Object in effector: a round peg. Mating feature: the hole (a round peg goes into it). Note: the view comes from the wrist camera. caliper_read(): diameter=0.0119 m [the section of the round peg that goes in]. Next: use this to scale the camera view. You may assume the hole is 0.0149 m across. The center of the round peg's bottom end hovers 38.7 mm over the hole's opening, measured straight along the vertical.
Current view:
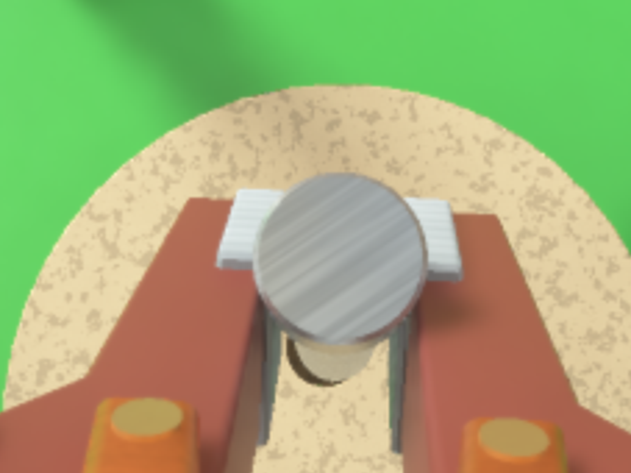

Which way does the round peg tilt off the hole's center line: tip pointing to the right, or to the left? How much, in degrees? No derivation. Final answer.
3° right

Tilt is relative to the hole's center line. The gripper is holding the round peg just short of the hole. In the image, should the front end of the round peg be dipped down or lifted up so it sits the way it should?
up

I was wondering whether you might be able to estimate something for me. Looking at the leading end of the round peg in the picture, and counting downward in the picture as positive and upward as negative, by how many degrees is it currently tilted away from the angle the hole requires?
+4°

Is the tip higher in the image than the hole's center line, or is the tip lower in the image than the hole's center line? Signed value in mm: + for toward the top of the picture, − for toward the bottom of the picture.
0.5
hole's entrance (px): [325, 347]
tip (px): [335, 341]
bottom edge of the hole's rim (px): [325, 387]
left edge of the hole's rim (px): [285, 347]
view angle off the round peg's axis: 5°
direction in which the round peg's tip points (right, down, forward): [-0.02, 0.22, 0.98]
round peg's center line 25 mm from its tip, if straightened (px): [347, 339]
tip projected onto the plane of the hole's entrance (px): [322, 344]
